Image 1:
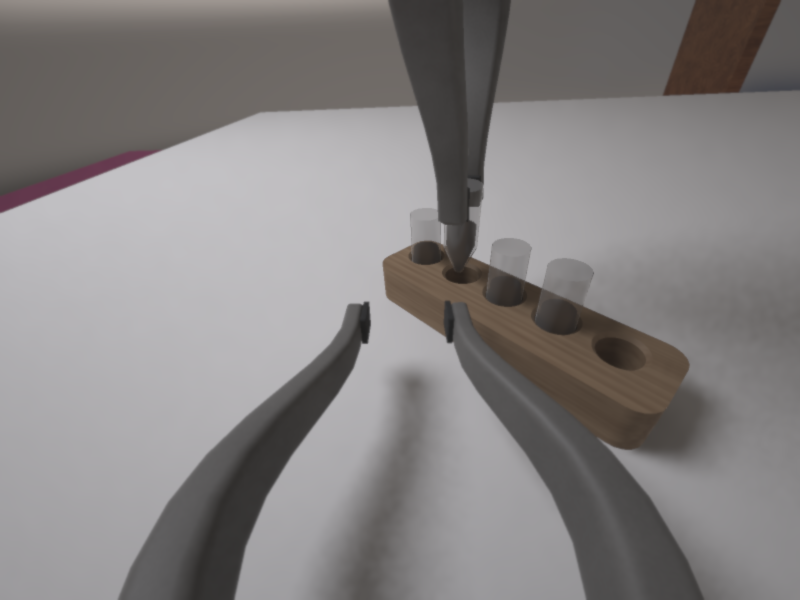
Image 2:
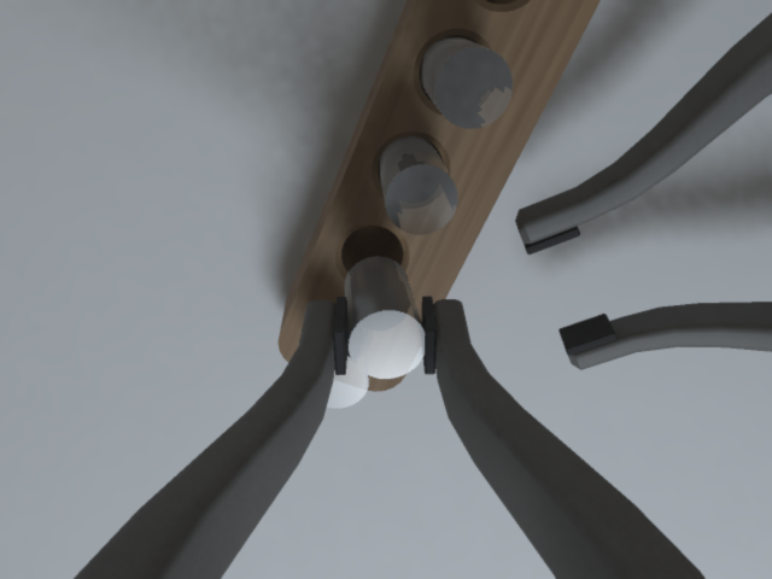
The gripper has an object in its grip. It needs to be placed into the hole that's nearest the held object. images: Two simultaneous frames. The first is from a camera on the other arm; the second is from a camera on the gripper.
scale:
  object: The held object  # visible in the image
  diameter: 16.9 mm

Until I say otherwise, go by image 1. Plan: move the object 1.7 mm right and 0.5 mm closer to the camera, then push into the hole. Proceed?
No. Tilt the object's rear end 2° farther from the camera, pivoting on its tip. Then make that move, and push it straight in.
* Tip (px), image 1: [458, 270]
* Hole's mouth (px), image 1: [461, 272]
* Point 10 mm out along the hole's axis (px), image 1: [462, 256]
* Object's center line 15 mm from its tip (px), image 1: [460, 245]
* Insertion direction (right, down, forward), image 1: [0.05, 0.80, 0.60]
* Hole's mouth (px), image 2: [372, 257]
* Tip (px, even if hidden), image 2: [372, 264]
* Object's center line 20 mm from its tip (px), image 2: [378, 294]
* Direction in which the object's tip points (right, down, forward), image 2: [-0.09, -0.41, 0.91]
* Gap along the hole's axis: 1.2 mm
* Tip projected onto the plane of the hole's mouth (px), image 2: [372, 263]
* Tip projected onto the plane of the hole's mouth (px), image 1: [458, 272]
